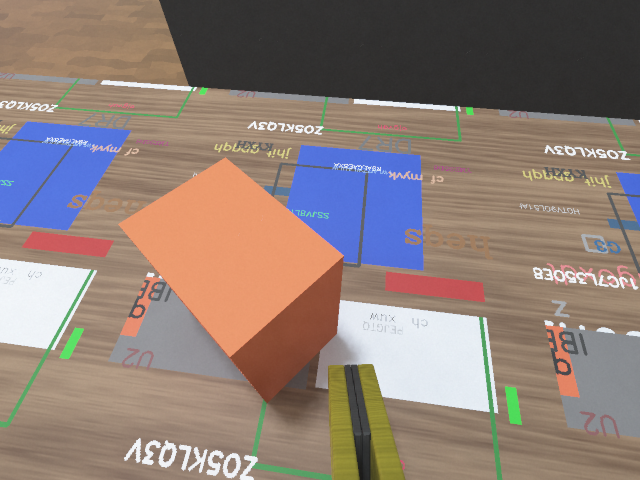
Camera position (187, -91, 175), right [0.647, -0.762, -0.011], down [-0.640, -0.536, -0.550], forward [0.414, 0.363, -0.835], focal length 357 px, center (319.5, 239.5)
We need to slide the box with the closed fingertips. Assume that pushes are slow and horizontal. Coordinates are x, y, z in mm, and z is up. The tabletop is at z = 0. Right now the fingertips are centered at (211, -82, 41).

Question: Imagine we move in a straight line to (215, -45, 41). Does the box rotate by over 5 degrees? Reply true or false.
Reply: false

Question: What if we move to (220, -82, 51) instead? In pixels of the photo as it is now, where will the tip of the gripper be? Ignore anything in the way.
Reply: (368, 365)
